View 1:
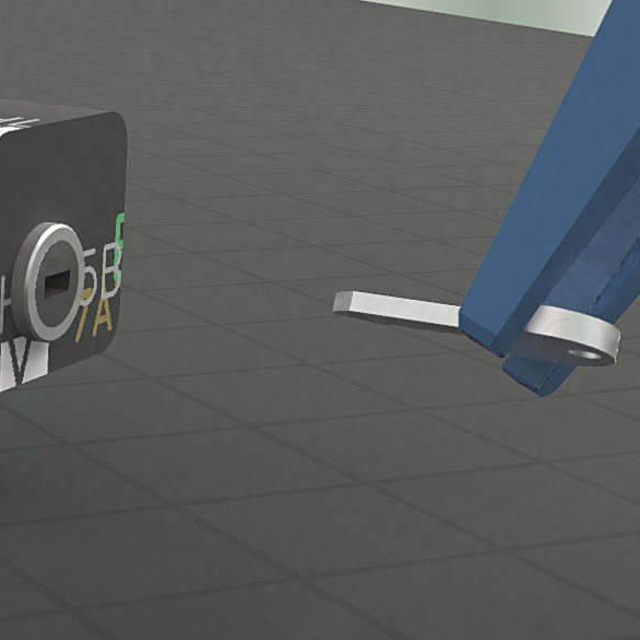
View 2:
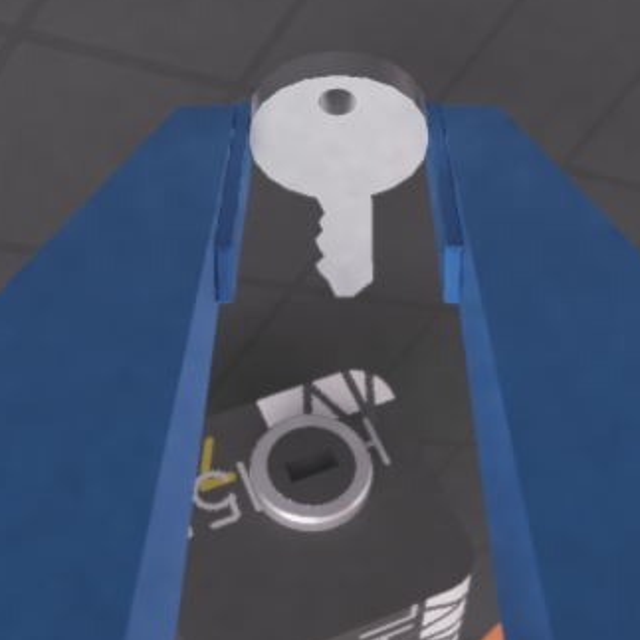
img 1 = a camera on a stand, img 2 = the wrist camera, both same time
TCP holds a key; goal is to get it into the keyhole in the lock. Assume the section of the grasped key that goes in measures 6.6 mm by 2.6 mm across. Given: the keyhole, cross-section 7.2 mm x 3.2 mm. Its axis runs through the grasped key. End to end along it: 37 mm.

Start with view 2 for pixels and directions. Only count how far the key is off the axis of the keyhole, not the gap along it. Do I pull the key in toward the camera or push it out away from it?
Push it out away from the camera, 2.7 mm.
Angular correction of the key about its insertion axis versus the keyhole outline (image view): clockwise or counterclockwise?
counterclockwise
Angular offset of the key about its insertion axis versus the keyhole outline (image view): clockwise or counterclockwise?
clockwise
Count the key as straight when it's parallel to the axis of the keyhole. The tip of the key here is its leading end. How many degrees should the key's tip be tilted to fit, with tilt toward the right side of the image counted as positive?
-4°
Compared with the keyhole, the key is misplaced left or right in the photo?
Right
